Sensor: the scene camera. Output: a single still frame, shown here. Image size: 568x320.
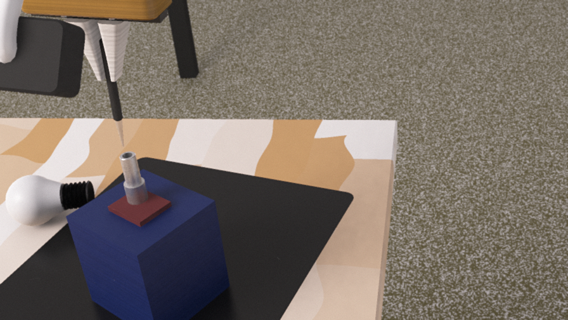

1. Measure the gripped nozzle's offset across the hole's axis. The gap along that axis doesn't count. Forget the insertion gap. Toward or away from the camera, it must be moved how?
Toward the camera

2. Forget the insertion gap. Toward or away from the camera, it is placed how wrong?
Too far away from the camera

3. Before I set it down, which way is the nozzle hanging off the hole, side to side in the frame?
Left

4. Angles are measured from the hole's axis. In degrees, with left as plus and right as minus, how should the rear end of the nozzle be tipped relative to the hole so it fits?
+3°

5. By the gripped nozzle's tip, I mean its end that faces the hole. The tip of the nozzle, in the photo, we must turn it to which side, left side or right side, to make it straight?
right

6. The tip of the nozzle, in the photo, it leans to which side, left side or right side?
left
